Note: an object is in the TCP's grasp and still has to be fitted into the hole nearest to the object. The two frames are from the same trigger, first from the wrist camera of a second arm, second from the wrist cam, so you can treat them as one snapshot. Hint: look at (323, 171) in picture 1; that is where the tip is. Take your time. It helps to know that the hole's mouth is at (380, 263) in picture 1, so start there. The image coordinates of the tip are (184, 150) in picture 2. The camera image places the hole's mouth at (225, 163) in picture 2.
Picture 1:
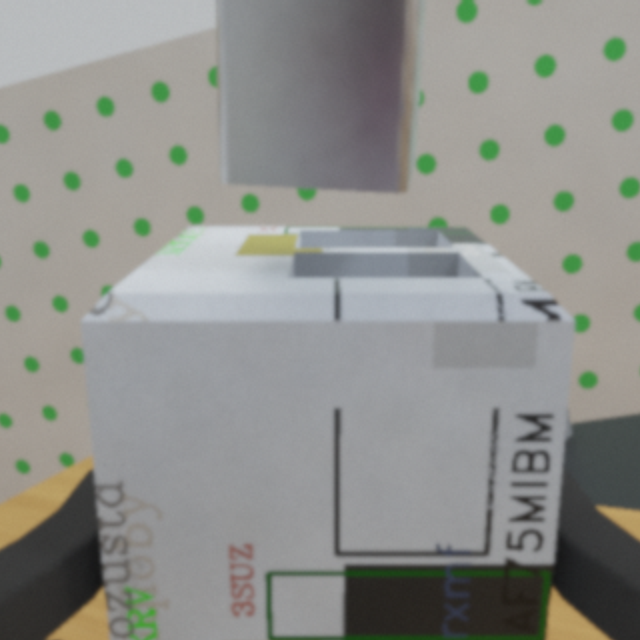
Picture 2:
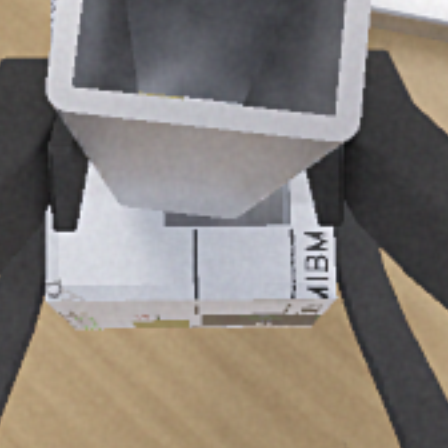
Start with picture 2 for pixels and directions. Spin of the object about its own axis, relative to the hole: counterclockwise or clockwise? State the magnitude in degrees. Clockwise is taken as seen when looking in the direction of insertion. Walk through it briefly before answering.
Across its tip, its midline runs from (122, 143) to (247, 157)
Matched to the hole, that would run from (121, 150) to (247, 149)
So it's rolled about 7° clockwise
=> clockwise, 7°
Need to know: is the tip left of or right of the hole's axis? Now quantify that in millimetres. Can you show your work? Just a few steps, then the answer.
Tip at (184, 150), hole at (225, 163)
Gap along the axis ≈ 10.3 mm
Pushed straight in, it lands at (185, 163)
Its miss has a component of 40.2 px left
Scale that way ≈ 6.01 px/mm
Offset = 40.2 / 6.01 = 6.7 mm
=> left, 6.7 mm
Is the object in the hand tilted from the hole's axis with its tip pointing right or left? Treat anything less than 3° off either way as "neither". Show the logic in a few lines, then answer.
Tip at (184, 150)
50 mm back along its center line: (191, 111)
If it were straight, that would be at (179, 59)
The difference has a component of 11.9 px right
At about 8.26 px/mm, that's 11.9 / 8.26 = 1.4 mm
Its rear end leans asin(1.4 / 50) = 2° that way, so its tip points left
=> neither
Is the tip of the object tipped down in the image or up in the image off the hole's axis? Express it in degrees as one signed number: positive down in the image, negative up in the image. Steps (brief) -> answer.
Tip at (184, 150)
50 mm back along its center line: (191, 111)
If it were straight, that would be at (179, 59)
The difference has a component of 51.5 px down in the image
At about 7.96 px/mm, that's 51.5 / 7.96 = 6.5 mm
Its rear end leans asin(6.5 / 50) = 7° that way, so its tip points up in the image
=> -7
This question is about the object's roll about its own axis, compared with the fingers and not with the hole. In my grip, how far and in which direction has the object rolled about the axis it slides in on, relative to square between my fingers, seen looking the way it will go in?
8° clockwise
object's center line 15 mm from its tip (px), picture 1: (327, 25)
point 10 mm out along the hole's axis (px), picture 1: (382, 174)
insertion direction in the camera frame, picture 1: [0.00, 0.94, 0.35]
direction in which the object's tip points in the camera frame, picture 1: [-0.03, 0.88, 0.47]
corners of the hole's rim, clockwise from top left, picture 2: (162, 103), (286, 102), (291, 225), (163, 227)
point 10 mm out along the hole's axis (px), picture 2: (226, 150)
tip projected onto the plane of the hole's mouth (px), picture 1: (323, 263)
